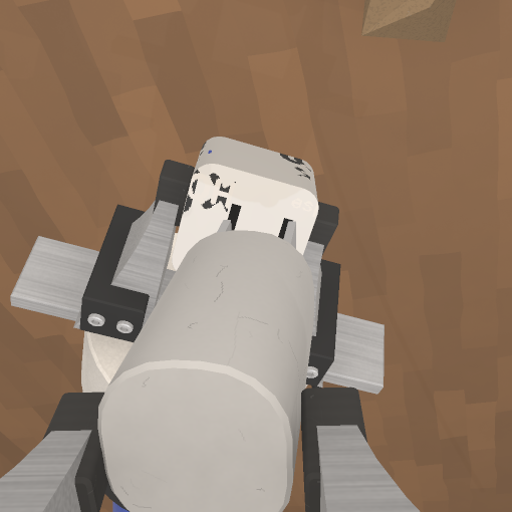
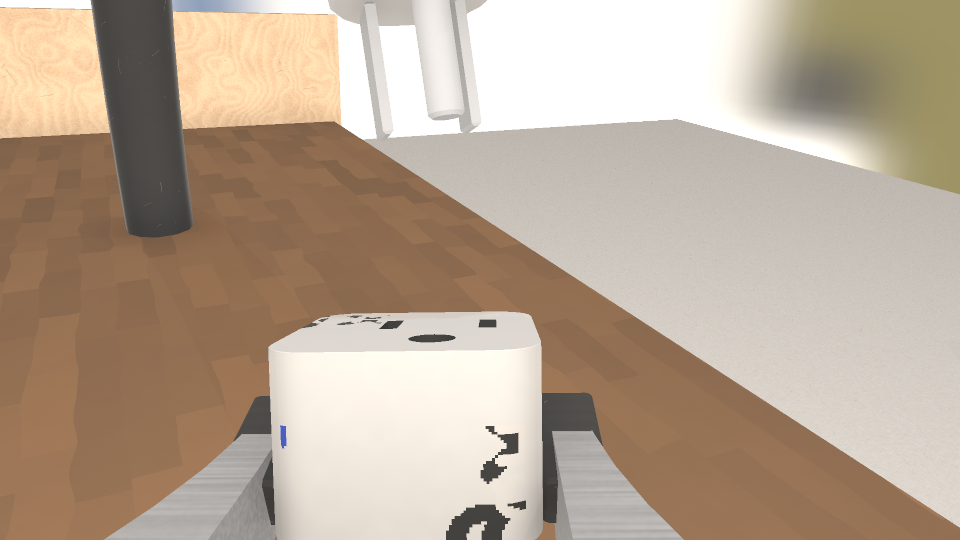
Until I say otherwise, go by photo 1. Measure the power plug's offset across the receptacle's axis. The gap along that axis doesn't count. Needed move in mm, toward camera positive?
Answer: -9.5 mm
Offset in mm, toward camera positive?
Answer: 9.5 mm
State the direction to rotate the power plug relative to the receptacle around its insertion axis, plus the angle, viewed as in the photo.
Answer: clockwise, 18°
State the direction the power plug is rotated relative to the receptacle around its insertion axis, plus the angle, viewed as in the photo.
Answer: counterclockwise, 18°
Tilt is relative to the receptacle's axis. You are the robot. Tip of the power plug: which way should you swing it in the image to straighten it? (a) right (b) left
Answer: b
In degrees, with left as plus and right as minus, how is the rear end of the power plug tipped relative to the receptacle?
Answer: +7°
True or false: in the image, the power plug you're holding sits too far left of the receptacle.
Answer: False
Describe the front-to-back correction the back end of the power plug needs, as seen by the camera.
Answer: Leaning away from the camera
